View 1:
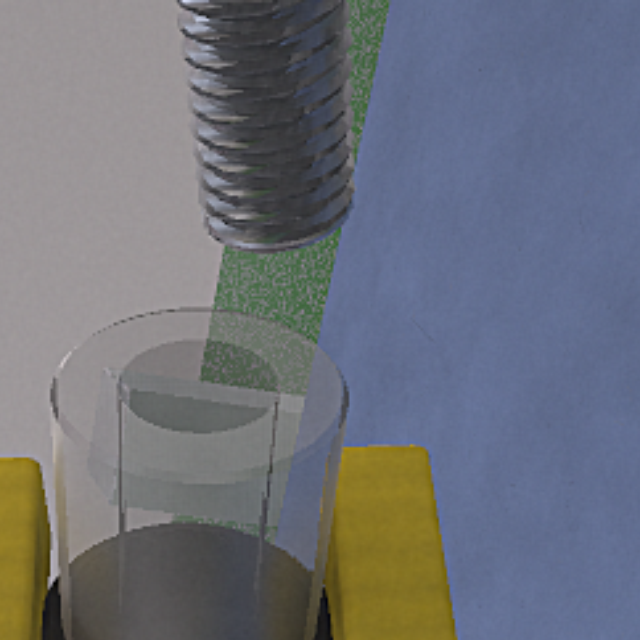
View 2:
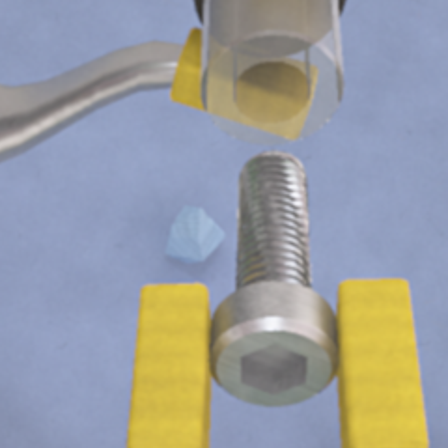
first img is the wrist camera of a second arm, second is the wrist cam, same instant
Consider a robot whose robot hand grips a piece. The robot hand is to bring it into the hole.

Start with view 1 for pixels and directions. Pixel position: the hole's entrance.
[198, 384]

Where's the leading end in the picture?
[277, 213]

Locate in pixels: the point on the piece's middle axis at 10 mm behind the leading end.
[263, 20]

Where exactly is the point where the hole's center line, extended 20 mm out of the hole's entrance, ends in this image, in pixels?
[215, 19]

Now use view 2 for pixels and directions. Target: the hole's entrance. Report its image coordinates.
[271, 93]

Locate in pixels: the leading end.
[272, 177]

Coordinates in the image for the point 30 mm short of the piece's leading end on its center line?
[273, 368]

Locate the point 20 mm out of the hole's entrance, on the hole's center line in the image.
[274, 220]

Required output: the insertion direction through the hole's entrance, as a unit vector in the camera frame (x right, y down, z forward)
[0.04, -0.85, 0.53]

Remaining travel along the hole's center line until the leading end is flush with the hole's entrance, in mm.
9.9 mm

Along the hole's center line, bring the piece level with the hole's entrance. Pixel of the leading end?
[271, 118]

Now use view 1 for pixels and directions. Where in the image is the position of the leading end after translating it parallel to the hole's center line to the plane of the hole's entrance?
[263, 373]

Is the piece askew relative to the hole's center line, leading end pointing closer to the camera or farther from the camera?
farther

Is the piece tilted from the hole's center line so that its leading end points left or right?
right

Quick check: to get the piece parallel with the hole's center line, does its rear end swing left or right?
right

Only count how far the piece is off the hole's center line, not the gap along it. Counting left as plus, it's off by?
-3.6 mm

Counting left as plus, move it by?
3.6 mm

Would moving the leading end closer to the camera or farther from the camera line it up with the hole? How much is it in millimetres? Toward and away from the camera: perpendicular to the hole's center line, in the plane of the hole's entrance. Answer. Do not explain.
closer, 1.3 mm

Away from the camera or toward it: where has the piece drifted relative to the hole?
Away from it

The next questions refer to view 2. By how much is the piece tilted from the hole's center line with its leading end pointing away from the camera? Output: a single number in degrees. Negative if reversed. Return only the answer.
+9
